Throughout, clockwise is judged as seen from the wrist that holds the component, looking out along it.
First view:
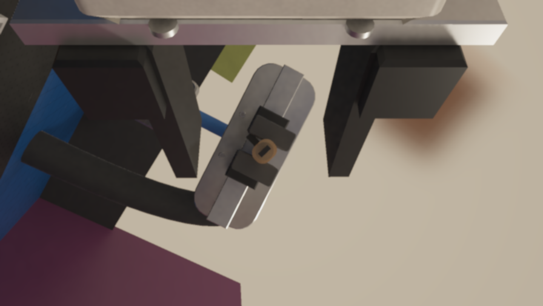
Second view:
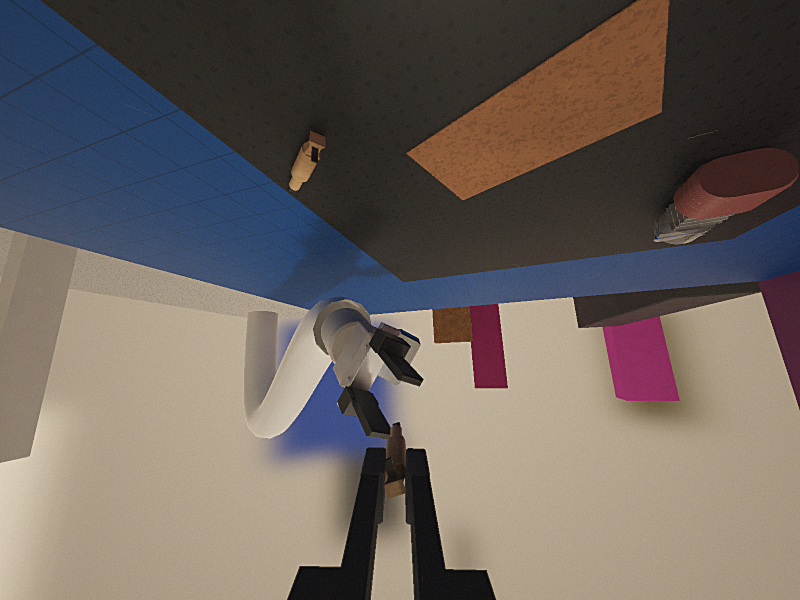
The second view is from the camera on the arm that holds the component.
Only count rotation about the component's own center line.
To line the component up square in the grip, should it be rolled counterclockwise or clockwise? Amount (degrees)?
20 degrees clockwise
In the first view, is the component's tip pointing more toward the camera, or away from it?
toward
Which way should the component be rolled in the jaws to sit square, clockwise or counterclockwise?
clockwise
